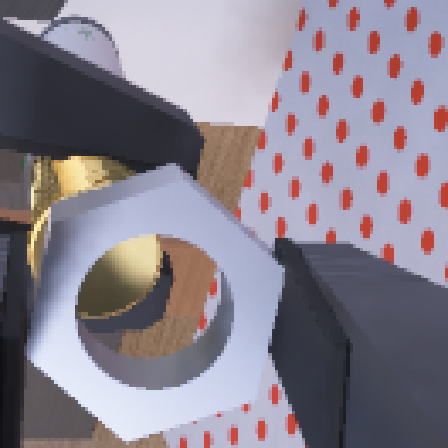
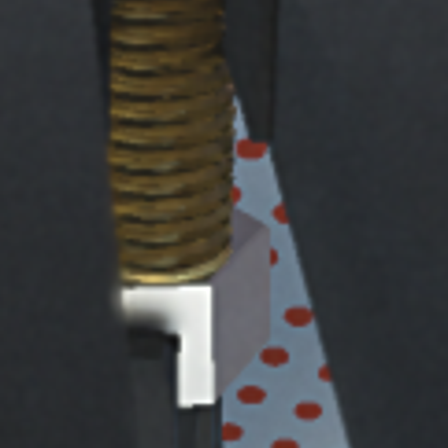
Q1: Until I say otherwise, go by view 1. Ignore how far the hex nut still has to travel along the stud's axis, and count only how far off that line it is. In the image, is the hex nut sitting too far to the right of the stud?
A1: Yes
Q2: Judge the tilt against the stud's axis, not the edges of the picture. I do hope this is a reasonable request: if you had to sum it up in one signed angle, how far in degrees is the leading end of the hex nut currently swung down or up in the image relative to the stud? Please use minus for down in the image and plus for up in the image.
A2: -3°
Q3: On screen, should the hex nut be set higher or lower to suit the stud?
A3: higher
